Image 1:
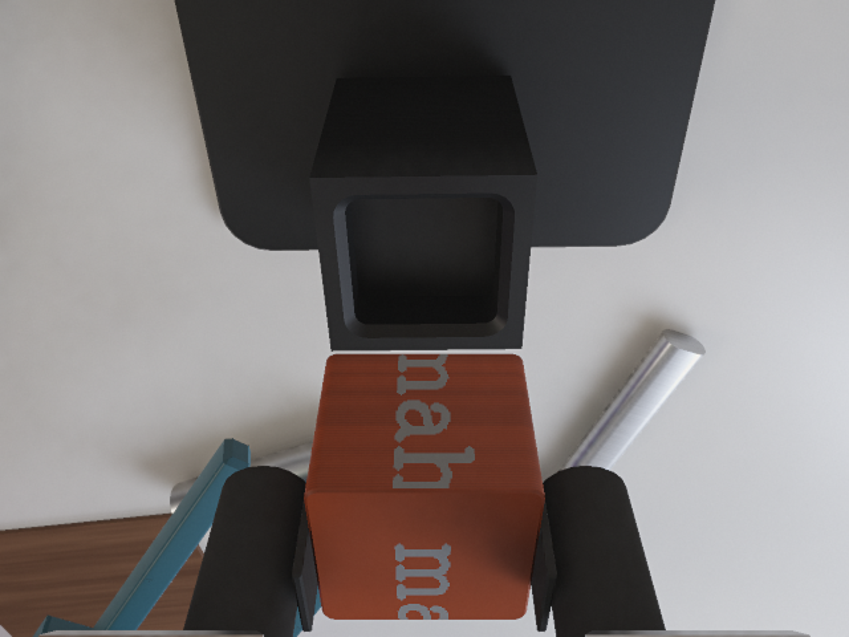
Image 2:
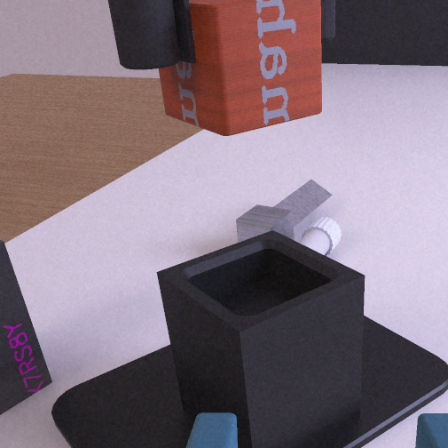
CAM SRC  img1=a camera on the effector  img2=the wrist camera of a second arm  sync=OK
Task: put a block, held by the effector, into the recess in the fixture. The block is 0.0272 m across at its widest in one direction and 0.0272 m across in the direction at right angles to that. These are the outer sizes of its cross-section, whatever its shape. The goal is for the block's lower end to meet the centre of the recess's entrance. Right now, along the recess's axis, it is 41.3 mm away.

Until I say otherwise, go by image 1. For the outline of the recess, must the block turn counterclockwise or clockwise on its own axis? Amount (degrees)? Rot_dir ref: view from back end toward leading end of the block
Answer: counterclockwise, 1°
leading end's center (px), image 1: (424, 421)
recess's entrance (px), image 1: (424, 271)
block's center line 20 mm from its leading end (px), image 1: (424, 536)
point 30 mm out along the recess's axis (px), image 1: (424, 375)
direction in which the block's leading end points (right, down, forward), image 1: [0.00, -0.62, 0.79]
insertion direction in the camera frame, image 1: [0.00, -0.61, 0.79]
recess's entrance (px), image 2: (258, 273)
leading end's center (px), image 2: (242, 113)
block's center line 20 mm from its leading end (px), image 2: (234, 16)
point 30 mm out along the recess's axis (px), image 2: (249, 163)
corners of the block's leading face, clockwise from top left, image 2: (162, 114), (257, 95), (325, 112), (224, 137)
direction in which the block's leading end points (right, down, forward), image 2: [0.04, 0.82, 0.57]
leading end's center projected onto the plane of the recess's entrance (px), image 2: (256, 272)
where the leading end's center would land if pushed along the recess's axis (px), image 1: (424, 266)
